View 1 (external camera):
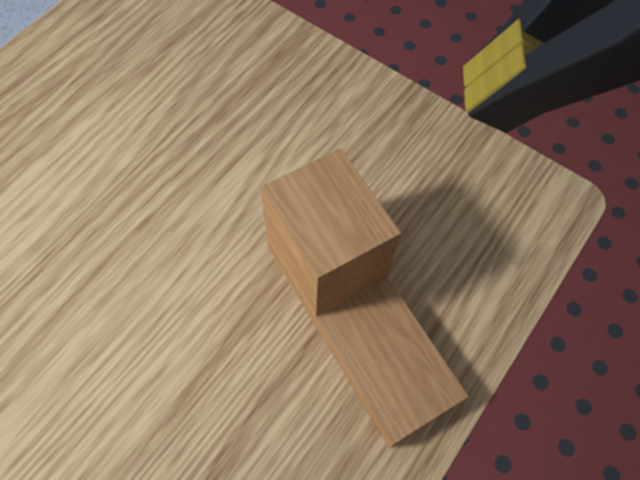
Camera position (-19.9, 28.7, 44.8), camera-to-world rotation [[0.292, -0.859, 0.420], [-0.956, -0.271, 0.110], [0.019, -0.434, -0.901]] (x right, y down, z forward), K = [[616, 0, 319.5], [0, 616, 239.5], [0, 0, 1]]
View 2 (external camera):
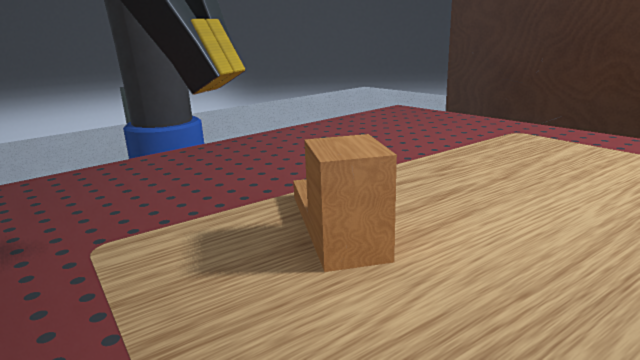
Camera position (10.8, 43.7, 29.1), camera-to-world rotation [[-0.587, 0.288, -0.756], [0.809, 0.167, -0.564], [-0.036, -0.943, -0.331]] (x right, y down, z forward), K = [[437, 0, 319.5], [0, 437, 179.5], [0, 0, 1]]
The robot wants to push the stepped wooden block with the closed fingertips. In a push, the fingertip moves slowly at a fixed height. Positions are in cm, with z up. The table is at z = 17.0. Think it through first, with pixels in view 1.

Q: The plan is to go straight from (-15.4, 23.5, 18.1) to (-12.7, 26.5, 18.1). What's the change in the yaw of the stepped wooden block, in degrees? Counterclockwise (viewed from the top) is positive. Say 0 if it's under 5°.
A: Center of mass: (341, 269)
Path: (458, 463) to (403, 377)
The line of the push goes through the center of mass.
That leaves almost no lever to turn it.
Answer: 0
